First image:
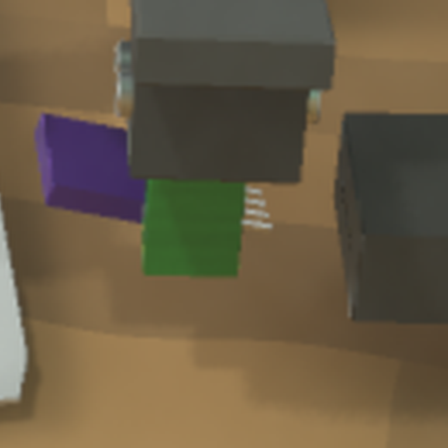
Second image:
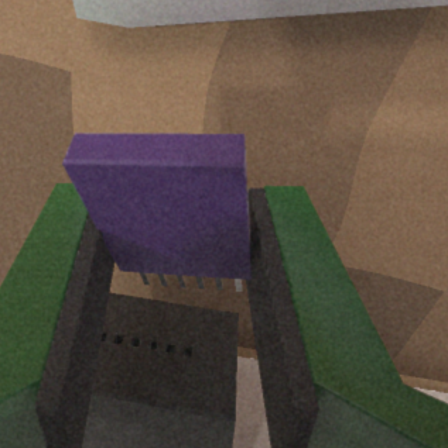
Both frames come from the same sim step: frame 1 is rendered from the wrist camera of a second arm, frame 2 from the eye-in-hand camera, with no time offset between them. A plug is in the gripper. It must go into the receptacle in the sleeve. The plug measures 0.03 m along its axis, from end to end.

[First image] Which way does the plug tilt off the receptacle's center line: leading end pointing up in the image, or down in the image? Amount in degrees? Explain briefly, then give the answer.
Leading end at (262, 200)
30 mm back along its center line: (46, 158)
If it were straight, that would be at (35, 195)
The difference has a component of 36.5 px up in the image
At about 7.62 px/mm, that's 36.5 / 7.62 = 4.8 mm
Its tail end leans asin(4.8 / 30) = 9° that way, so its leading end points down in the image
Answer: 9° down
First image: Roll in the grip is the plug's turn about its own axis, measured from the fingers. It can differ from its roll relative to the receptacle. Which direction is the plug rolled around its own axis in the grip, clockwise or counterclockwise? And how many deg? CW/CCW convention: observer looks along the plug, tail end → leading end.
6° clockwise
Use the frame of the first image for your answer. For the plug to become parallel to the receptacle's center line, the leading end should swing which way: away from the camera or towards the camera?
Towards
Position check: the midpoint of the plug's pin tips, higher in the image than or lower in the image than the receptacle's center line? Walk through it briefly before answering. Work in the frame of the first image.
Leading end at (262, 200), receptacle at (346, 214)
Gap along the axis ≈ 10.2 mm
Pushed straight in, it lands at (340, 201)
Its miss has a component of 12.6 px up in the image
Scale that way ≈ 7.65 px/mm
Offset = 12.6 / 7.65 = 1.6 mm
Answer: Higher
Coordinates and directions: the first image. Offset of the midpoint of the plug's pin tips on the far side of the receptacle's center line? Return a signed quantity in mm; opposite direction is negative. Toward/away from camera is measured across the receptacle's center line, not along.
6.7
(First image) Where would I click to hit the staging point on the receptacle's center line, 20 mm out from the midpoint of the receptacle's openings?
(191, 211)
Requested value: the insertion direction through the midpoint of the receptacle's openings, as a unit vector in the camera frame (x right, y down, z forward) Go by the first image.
[1.00, 0.02, -0.04]
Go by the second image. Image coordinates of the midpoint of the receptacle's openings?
(144, 343)
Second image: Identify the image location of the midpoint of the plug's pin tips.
(192, 285)
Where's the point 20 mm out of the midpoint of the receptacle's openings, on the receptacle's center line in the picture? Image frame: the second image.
(140, 244)
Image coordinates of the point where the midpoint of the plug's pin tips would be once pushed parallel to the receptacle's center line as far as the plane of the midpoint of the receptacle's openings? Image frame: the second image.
(190, 332)
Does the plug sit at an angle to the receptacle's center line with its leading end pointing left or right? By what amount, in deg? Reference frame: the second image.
9° right
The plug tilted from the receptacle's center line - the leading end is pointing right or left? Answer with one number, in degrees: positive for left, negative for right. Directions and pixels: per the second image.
-9
